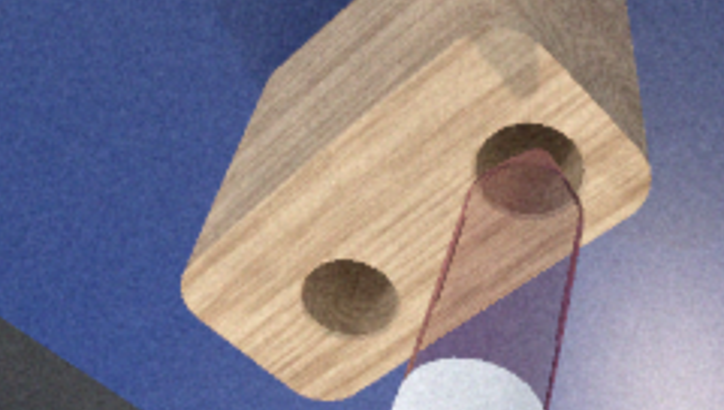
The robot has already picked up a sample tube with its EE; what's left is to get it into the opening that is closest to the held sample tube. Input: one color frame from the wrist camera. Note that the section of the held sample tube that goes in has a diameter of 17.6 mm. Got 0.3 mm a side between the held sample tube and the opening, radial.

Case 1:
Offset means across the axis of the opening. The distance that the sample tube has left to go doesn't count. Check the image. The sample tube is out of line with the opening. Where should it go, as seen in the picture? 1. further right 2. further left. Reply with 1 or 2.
2
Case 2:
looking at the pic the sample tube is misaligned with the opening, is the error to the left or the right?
to the right
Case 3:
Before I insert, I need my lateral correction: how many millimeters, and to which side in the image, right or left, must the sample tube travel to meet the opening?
1.3 mm, left
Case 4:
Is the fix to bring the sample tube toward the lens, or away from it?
Away from the lens, 6.5 mm.
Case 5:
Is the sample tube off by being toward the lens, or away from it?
Toward the lens, 6.5 mm.
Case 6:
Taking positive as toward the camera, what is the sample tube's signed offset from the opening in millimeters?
+6.5 mm
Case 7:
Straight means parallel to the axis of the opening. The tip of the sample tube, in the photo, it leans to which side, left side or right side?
right
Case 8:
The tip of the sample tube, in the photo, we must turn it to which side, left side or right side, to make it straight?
left
